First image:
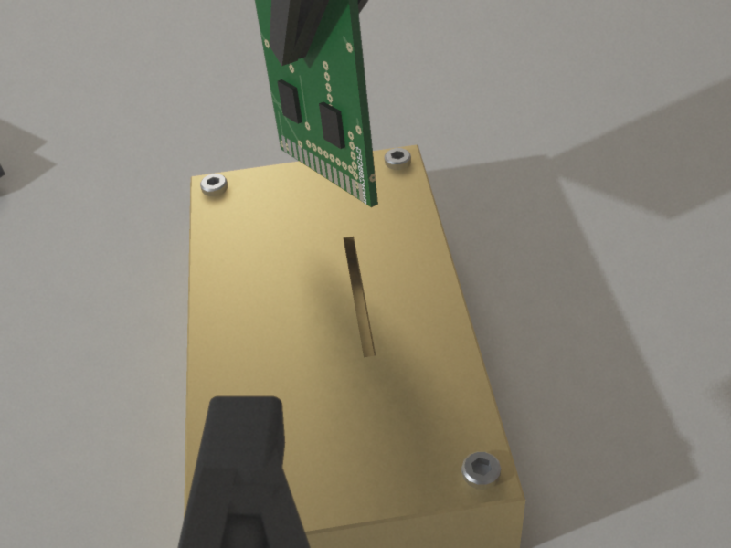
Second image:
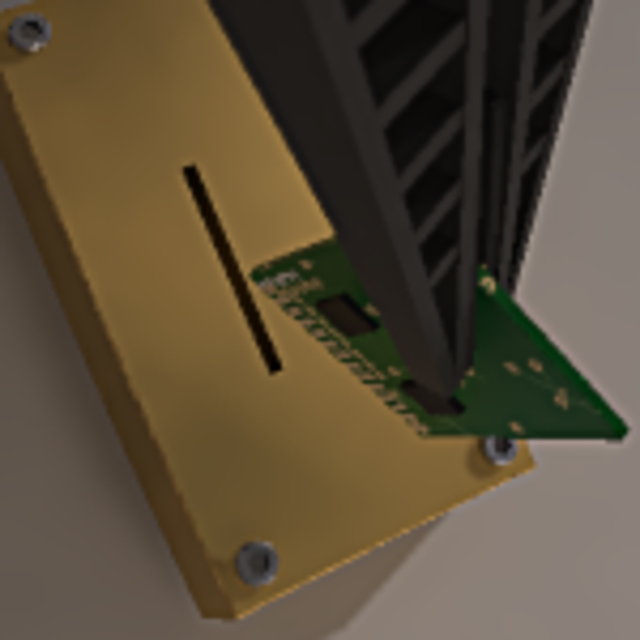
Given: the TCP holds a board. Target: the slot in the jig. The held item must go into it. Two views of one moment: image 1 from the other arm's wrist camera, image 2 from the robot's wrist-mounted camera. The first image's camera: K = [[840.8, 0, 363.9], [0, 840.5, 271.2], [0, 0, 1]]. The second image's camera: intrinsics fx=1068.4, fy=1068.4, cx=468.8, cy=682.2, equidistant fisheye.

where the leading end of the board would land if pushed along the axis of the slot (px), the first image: (334, 232)
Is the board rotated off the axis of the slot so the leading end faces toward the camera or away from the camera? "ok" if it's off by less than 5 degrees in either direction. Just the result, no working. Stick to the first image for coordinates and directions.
toward
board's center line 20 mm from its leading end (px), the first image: (312, 77)
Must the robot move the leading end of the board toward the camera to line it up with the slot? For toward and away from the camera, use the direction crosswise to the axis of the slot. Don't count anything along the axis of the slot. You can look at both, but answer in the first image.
yes
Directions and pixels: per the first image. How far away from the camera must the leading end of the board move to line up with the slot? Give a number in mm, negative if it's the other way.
-17.5
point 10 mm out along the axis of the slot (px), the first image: (354, 254)
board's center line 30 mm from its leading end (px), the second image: (476, 334)
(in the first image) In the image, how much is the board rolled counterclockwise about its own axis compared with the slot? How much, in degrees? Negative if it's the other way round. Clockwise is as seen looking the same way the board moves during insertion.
29
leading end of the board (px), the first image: (326, 176)
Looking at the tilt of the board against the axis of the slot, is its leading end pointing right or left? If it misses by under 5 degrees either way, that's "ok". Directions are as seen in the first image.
ok
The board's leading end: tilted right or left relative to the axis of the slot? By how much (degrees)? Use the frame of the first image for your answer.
0 degrees
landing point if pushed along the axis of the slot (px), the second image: (299, 377)
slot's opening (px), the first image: (358, 292)
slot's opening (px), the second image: (231, 267)
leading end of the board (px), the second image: (341, 354)
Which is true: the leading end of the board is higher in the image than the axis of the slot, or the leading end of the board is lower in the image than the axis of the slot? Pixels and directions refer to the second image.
lower
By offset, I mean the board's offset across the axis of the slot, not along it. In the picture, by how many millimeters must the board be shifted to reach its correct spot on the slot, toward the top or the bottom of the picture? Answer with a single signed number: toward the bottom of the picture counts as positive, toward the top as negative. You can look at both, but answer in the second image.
-14.6 mm
